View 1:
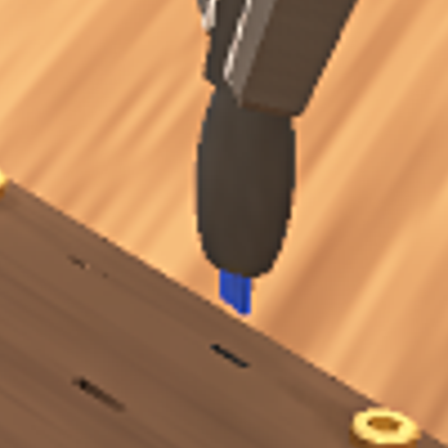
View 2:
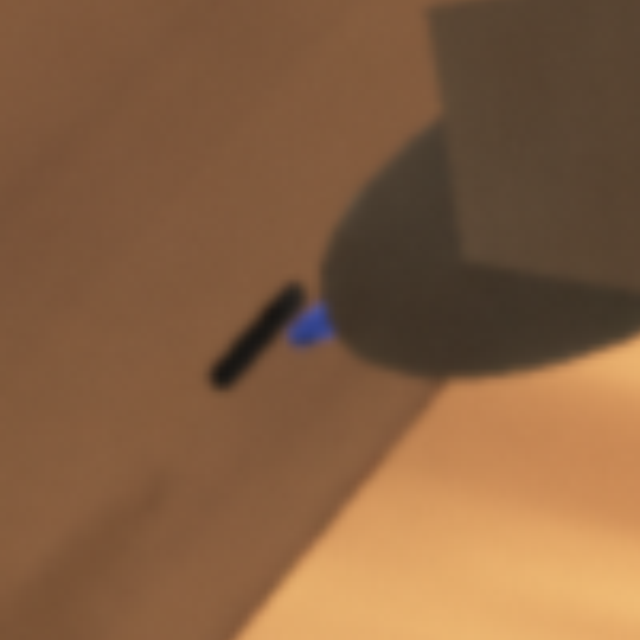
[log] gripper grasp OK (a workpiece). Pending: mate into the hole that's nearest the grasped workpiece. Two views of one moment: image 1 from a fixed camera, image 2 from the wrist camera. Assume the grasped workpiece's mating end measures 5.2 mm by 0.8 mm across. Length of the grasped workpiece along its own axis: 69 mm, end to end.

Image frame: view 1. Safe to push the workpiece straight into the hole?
Not yet. Twist the workpiece 9 degrees counterclockwise, as seen from its back end. Then push it straight in.
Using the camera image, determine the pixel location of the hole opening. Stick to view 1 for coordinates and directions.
x=229, y=356
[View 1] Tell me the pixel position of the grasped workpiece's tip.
x=233, y=305
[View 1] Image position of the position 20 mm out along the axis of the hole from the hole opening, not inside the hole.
x=245, y=175
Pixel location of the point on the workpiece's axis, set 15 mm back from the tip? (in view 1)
x=245, y=169
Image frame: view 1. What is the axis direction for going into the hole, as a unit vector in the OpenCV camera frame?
[-0.02, 0.94, 0.33]
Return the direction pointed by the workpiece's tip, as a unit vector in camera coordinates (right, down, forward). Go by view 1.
[-0.02, 0.94, 0.33]
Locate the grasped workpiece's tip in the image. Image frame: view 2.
x=339, y=303
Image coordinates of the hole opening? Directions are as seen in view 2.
x=258, y=336
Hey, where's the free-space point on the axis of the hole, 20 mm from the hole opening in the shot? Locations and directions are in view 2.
x=571, y=205
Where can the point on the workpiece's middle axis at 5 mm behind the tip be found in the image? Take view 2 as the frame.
x=414, y=271
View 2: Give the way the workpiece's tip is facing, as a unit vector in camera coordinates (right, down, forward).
[-0.62, 0.22, 0.76]
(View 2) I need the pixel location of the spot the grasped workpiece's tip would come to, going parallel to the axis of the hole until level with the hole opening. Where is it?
x=259, y=336
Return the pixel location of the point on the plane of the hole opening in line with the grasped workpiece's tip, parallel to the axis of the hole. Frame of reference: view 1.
x=229, y=356
